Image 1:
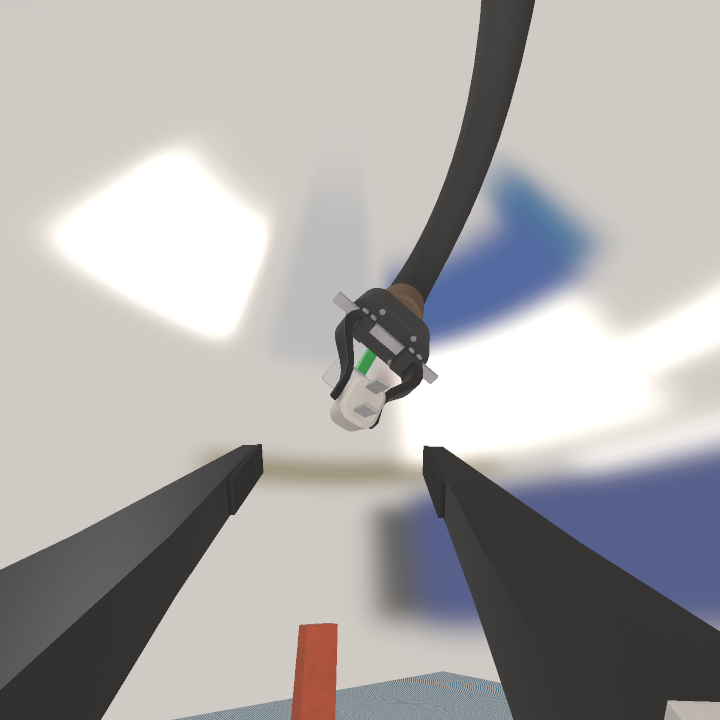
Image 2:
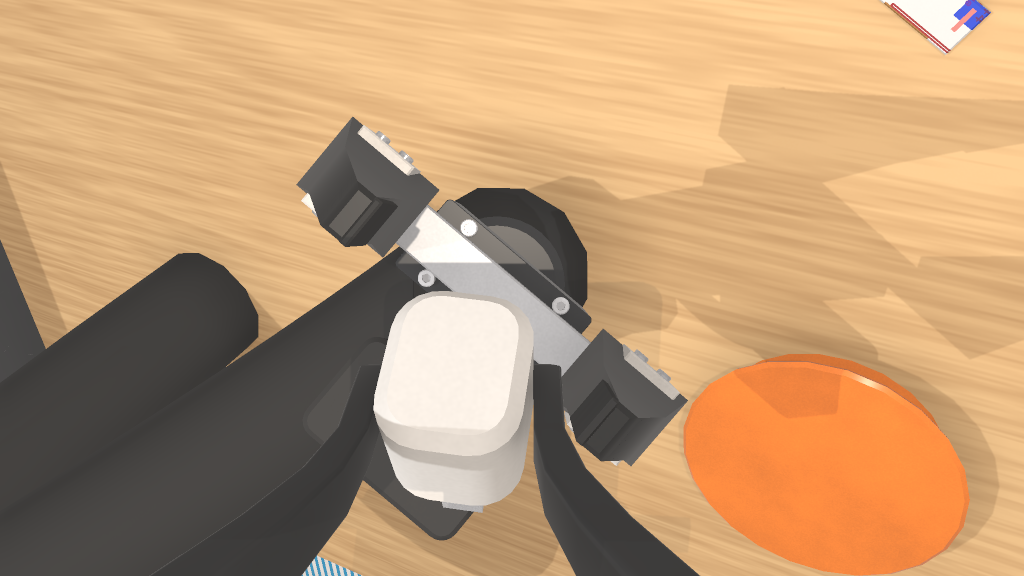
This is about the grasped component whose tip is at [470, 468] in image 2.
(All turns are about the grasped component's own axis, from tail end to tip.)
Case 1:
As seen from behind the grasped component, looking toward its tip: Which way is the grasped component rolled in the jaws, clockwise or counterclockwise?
clockwise

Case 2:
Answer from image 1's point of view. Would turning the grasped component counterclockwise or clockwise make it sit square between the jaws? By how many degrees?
8 degrees clockwise

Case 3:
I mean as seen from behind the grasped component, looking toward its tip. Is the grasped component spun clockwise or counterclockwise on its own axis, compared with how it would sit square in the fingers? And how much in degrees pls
8 degrees clockwise

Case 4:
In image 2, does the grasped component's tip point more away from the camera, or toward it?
away

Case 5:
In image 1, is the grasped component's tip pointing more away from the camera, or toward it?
toward
